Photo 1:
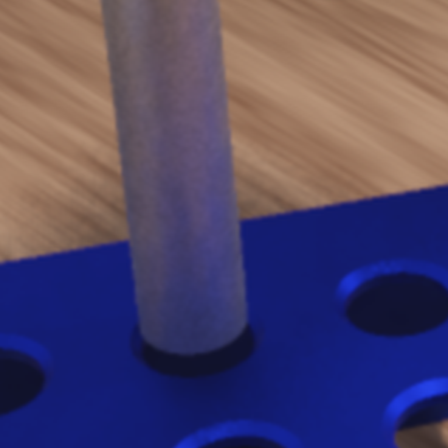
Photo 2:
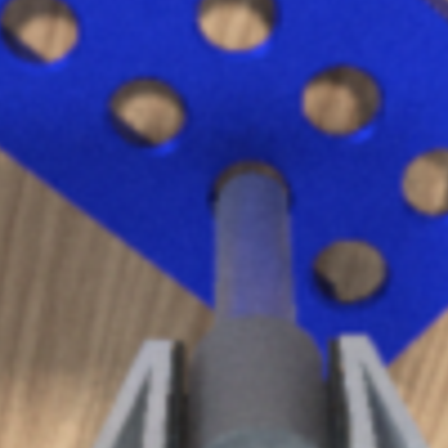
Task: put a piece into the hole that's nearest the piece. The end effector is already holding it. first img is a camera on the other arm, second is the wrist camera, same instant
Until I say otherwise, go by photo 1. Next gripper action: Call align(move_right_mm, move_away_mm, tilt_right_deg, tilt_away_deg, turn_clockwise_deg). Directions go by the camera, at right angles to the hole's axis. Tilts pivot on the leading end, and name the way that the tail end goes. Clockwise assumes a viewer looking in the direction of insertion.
align(0.2, 0.3, 0, 0, 0)
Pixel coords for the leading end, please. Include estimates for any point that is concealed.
(193,320)
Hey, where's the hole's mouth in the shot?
(197,335)
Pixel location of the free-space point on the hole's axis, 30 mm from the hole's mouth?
(172,98)
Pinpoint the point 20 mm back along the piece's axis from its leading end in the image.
(177,164)
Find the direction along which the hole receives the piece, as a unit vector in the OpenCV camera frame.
[-0.04, 0.84, 0.54]
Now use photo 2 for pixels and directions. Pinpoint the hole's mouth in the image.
(250,198)
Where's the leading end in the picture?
(252,204)
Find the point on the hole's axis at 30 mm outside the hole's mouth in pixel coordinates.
(252,294)
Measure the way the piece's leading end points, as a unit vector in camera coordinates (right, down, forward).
[0.00, -0.38, 0.93]
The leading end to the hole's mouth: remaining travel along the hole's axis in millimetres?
2 mm
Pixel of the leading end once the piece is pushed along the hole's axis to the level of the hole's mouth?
(252,198)
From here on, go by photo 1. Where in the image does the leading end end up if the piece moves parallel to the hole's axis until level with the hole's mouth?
(195,337)
